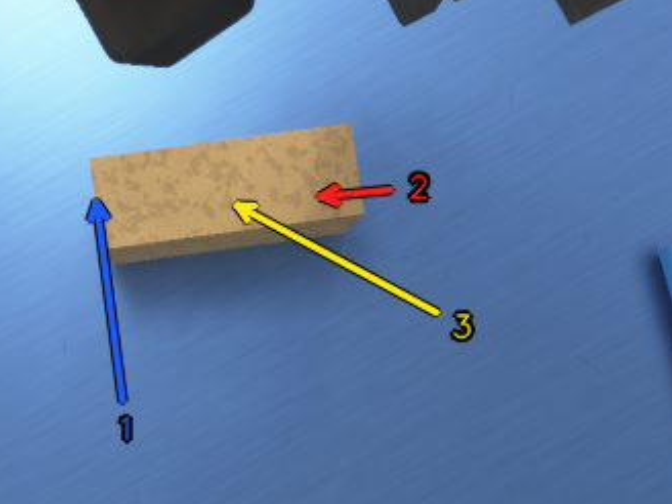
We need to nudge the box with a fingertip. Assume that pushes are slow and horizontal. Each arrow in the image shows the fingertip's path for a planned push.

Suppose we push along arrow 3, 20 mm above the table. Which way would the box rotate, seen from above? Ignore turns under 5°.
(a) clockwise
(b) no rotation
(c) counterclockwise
c
